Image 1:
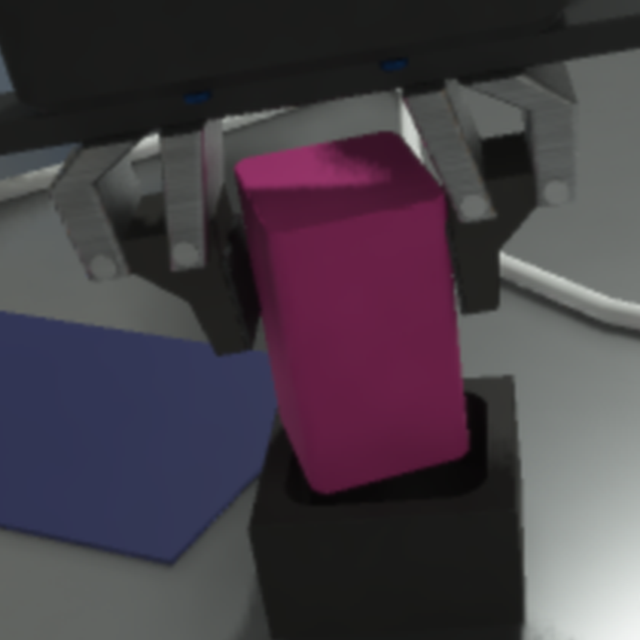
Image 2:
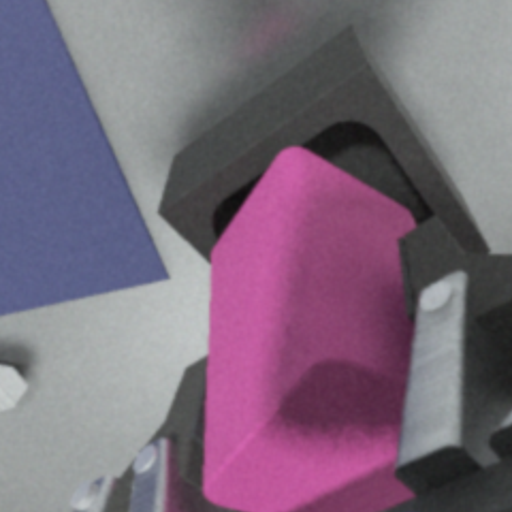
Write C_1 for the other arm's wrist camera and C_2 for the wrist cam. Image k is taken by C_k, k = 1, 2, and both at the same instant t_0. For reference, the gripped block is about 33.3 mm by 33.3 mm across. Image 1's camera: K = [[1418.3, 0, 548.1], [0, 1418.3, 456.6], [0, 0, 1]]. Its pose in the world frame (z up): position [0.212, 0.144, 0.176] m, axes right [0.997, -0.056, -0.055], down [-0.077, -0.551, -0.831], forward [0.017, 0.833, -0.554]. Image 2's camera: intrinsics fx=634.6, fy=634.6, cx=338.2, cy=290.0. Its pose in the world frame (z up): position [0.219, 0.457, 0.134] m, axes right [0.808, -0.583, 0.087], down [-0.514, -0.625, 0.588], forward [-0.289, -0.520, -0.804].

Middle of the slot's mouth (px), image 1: (390, 445)
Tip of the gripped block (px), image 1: (372, 432)
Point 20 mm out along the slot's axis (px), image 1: (378, 362)
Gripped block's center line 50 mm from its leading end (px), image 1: (342, 218)
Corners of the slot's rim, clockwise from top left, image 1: (303, 400), (488, 388), (487, 495), (280, 508)
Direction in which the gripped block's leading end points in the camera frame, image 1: [0.04, 0.79, 0.61]
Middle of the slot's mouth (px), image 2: (332, 234)
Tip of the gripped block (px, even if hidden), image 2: (311, 238)
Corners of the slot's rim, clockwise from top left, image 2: (196, 218), (358, 104), (458, 248), (311, 335)
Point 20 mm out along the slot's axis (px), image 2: (340, 287)
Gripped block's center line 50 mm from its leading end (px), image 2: (345, 420)
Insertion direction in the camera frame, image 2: [-0.09, -0.59, 0.80]
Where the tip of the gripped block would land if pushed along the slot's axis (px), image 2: (311, 234)
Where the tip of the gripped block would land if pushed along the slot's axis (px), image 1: (373, 439)
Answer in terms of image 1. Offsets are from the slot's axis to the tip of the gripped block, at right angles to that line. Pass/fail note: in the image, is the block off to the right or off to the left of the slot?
Off to the left
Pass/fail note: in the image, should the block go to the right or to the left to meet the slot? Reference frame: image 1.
To the right
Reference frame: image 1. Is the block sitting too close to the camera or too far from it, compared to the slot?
Too far
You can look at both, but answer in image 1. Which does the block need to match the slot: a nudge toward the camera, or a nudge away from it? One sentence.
It needs a nudge toward the camera.
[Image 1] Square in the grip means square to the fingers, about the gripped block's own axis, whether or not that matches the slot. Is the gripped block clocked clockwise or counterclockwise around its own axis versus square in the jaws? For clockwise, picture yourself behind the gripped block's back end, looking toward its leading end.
Counterclockwise
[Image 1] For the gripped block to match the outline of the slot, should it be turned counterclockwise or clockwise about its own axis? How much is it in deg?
Clockwise, 20.1°
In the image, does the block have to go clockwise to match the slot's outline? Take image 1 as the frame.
Yes.
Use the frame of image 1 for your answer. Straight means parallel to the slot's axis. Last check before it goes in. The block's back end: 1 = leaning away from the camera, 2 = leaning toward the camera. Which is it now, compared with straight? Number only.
2
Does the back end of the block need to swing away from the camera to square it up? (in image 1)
Yes
